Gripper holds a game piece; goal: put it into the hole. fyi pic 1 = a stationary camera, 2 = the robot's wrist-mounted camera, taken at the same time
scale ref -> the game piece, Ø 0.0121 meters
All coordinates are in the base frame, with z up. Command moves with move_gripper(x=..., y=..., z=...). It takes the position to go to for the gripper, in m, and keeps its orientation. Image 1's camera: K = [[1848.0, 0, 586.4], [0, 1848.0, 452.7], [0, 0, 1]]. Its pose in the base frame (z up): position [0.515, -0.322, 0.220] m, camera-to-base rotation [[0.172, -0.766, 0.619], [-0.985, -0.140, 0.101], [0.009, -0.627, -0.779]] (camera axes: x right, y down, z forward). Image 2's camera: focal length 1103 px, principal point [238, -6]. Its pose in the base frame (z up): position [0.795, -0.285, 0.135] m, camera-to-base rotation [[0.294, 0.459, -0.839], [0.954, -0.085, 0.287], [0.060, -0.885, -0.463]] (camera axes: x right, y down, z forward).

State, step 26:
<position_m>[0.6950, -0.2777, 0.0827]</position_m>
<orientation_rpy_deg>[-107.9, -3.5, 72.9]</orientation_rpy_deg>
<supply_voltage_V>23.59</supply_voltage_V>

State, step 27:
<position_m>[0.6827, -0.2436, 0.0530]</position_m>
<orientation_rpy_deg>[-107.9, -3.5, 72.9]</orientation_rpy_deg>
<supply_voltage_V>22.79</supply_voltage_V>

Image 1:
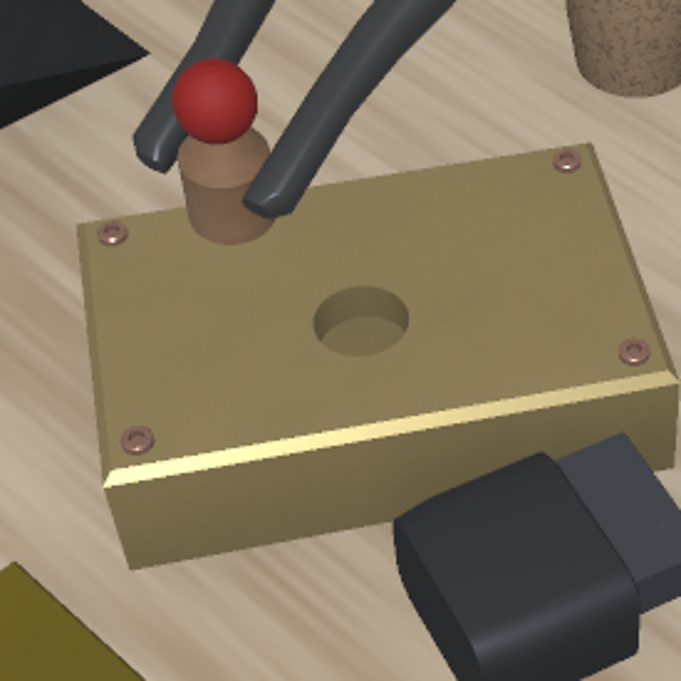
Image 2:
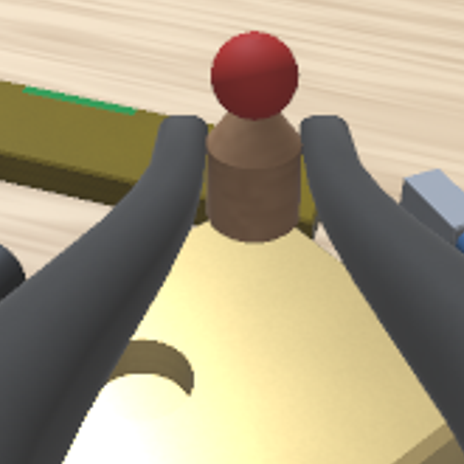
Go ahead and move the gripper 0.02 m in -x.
move_gripper(x=0.6627, y=-0.2436, z=0.0530)
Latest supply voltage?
22.79 V
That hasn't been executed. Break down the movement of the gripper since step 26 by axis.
[-0.0123, 0.0341, -0.0297]
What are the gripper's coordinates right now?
[0.6827, -0.2436, 0.0530]
